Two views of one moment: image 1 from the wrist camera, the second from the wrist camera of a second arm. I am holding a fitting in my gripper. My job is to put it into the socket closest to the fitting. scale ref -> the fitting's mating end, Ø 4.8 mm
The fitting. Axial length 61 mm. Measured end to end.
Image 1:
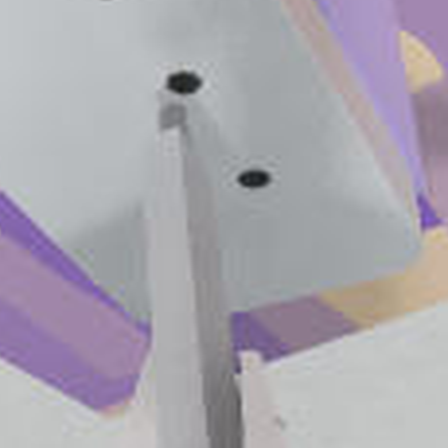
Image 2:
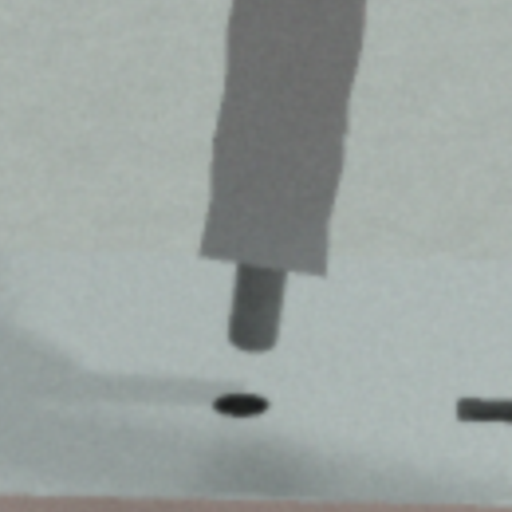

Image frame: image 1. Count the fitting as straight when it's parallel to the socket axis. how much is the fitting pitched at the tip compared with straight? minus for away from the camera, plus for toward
-11°
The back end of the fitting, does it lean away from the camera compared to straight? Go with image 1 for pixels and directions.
No
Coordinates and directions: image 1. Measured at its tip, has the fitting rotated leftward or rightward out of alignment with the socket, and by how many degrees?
Leftward, 4°
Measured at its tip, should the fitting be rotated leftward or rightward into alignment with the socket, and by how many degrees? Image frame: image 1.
Rightward, 4°
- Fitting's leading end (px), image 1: (172, 115)
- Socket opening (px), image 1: (184, 83)
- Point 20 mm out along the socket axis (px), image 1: (182, 199)
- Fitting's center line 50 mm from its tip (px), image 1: (202, 438)
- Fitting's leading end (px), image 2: (252, 339)
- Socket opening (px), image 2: (241, 405)
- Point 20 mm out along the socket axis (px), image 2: (239, 203)
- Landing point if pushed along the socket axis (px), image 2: (252, 400)
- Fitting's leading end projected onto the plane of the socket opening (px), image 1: (173, 81)
